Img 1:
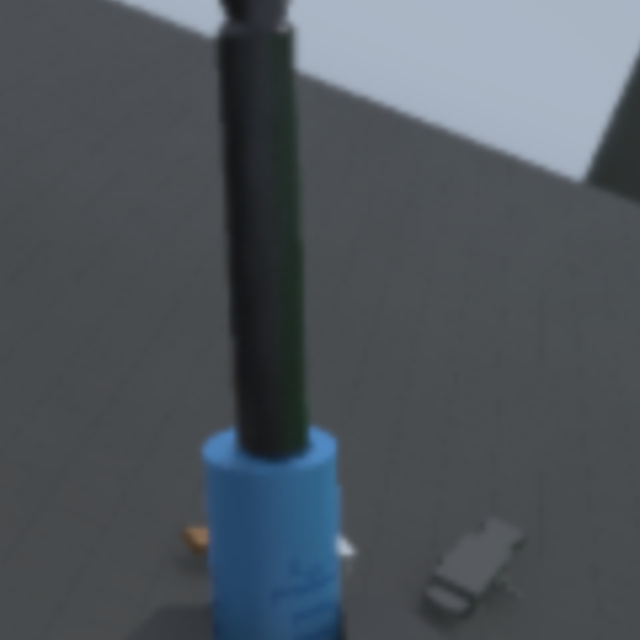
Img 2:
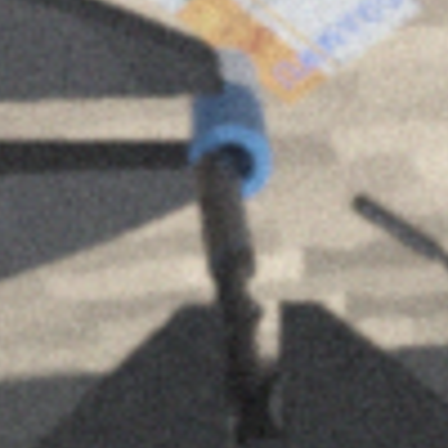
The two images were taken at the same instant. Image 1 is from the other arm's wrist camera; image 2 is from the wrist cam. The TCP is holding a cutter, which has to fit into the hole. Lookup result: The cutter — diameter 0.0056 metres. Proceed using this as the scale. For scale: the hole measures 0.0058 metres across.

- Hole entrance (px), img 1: [269, 447]
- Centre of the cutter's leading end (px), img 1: [273, 450]
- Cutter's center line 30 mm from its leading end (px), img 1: [256, 43]
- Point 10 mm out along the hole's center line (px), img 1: [265, 323]
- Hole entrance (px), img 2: [231, 164]
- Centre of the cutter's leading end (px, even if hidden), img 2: [214, 167]
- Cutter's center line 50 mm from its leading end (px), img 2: [246, 345]
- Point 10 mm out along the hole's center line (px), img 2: [234, 193]
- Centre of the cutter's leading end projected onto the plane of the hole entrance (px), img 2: [214, 165]
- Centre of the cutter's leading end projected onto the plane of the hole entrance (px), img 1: [273, 458]

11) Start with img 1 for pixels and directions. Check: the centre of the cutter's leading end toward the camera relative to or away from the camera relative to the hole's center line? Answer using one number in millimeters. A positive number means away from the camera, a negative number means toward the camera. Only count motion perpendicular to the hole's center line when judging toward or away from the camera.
-2.2

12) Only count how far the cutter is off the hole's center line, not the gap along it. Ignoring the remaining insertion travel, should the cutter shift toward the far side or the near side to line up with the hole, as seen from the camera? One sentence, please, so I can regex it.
It should shift toward the far side.

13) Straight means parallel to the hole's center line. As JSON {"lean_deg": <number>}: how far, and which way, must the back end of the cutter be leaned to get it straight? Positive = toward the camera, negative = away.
{"lean_deg": 2}

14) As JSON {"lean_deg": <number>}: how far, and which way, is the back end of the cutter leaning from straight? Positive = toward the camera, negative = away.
{"lean_deg": -2}
